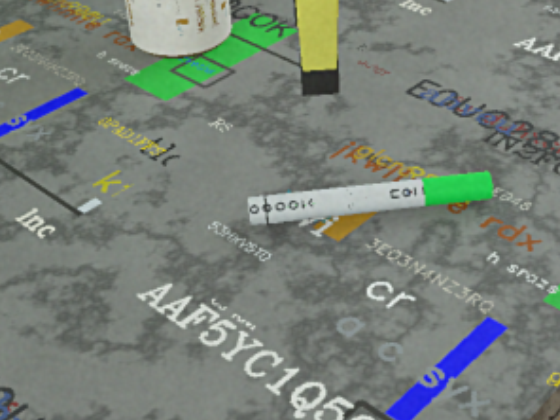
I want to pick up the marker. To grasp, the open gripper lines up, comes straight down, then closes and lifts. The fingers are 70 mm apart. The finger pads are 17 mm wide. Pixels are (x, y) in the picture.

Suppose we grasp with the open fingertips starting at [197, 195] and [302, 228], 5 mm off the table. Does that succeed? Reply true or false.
false
